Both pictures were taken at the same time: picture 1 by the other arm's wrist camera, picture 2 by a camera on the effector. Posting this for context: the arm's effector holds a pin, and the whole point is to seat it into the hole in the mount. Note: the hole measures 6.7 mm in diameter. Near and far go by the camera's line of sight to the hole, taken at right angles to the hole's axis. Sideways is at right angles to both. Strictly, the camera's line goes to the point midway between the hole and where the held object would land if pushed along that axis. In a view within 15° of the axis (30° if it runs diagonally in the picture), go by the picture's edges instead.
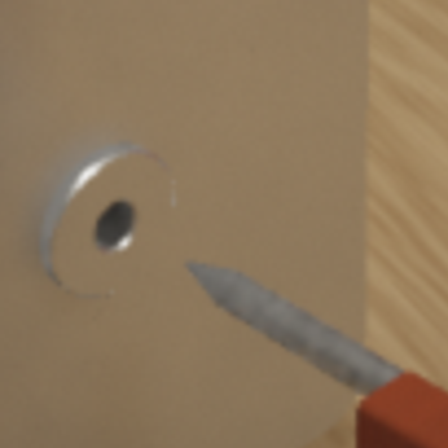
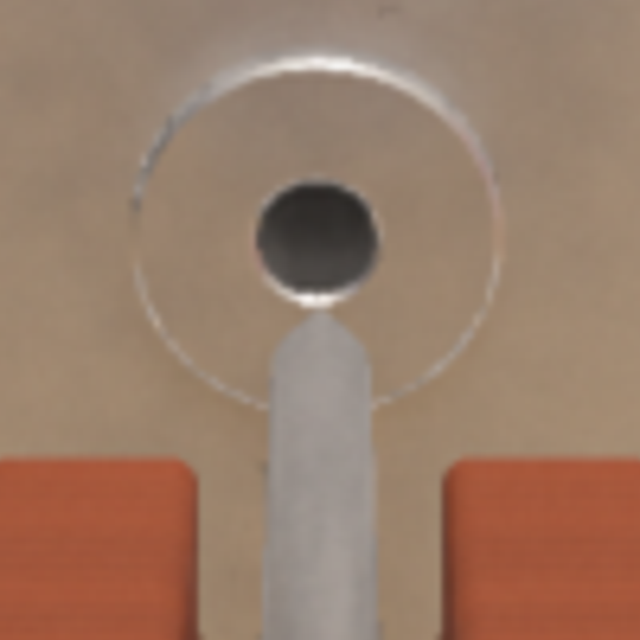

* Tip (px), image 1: [187, 263]
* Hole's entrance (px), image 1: [116, 226]
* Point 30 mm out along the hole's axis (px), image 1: [282, 328]
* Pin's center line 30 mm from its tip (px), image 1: [367, 373]
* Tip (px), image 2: [320, 316]
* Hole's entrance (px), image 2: [316, 240]
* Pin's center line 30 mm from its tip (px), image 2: [320, 571]
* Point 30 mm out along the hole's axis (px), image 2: [315, 461]
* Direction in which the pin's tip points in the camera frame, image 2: [0.00, -0.18, 0.98]
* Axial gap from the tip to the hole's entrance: 13.4 mm
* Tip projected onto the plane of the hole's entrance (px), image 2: [320, 227]
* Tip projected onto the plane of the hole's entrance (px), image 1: [117, 220]
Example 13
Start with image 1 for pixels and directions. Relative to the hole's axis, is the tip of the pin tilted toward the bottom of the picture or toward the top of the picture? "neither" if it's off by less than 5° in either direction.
neither
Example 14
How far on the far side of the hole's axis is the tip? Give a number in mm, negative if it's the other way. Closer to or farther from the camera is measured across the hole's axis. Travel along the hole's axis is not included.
-0.4
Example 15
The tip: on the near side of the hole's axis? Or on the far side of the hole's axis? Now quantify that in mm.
Near side, 0.4 mm
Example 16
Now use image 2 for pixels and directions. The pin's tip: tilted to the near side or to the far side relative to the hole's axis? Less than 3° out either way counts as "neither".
neither
